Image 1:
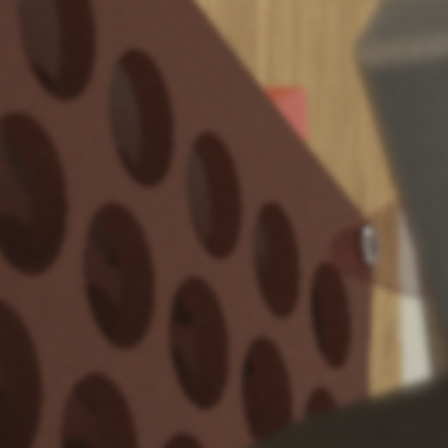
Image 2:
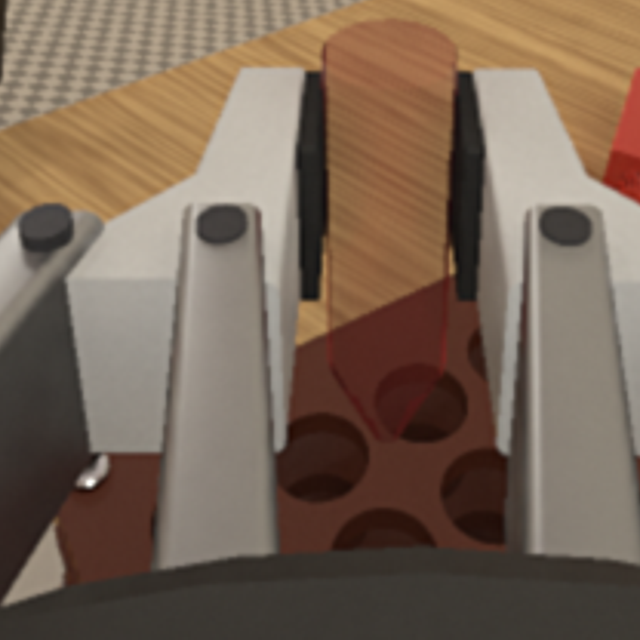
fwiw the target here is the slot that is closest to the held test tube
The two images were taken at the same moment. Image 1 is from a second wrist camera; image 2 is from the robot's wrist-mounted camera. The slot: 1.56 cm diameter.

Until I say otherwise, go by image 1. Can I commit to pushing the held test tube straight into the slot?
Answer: Yes. It's lined up and straight, so slide it straight in.
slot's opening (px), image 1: (120, 276)
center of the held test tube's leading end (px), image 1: (336, 254)
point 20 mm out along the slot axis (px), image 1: (291, 260)
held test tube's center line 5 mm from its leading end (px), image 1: (383, 249)
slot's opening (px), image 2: (384, 560)
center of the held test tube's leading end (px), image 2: (386, 430)
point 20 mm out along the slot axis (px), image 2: (385, 459)
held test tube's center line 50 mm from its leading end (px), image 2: (389, 108)
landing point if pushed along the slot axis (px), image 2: (384, 558)
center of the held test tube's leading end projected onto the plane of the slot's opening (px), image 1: (121, 274)
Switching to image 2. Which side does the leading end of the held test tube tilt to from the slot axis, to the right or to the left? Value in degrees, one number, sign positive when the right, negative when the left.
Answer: 0
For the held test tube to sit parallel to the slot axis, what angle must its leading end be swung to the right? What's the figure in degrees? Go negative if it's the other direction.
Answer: 0
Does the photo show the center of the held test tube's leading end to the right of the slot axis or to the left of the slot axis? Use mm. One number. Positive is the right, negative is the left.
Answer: 0.0
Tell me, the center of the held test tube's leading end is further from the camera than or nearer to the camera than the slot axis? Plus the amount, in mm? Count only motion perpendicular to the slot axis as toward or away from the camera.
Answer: further, 0.3 mm
